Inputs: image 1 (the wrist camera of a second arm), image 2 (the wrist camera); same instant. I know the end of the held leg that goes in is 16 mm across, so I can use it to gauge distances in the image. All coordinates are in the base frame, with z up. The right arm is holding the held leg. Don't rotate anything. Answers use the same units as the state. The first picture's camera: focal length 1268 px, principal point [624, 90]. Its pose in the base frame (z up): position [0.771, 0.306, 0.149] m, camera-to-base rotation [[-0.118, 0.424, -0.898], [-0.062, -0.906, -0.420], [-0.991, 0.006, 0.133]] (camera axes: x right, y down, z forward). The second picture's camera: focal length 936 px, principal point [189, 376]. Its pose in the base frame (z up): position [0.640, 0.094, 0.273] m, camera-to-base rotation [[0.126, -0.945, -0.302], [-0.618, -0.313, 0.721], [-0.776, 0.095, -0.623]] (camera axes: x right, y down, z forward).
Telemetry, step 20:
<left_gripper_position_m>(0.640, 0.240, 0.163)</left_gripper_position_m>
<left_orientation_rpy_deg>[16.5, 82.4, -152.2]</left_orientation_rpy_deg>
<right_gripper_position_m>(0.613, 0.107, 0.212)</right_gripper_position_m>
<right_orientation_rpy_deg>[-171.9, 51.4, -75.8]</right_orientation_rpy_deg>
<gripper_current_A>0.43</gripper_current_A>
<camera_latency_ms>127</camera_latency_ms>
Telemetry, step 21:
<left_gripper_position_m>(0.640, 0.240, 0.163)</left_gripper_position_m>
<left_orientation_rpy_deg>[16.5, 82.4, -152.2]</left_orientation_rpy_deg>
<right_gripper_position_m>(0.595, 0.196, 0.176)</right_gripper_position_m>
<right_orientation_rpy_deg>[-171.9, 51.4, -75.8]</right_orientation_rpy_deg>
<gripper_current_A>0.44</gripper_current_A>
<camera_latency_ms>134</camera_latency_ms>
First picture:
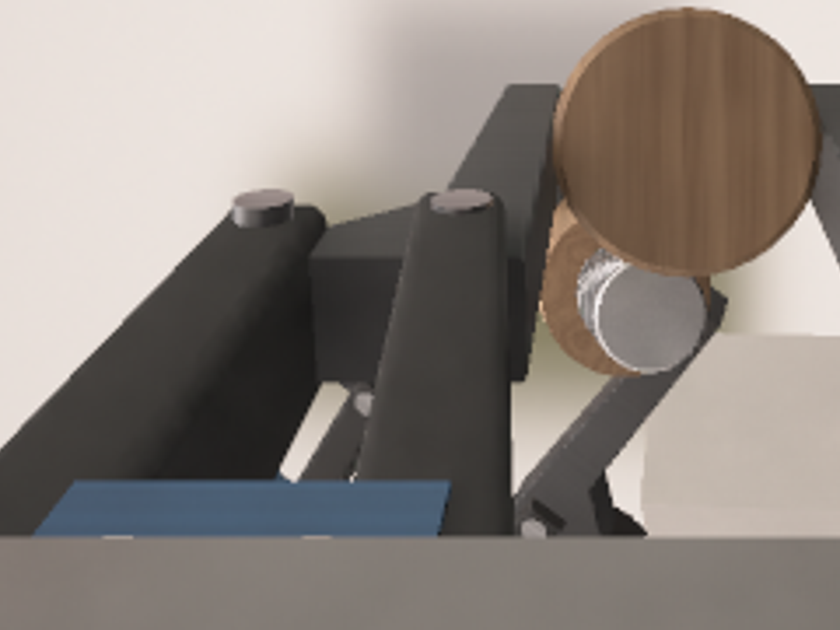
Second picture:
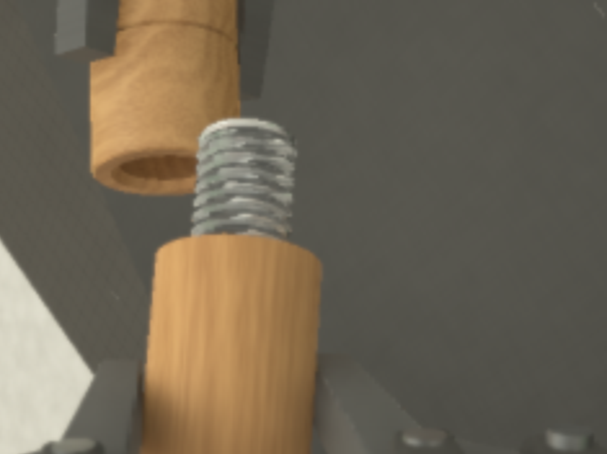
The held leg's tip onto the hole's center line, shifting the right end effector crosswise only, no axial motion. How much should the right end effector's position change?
(-0.011, 0.023, -0.003)
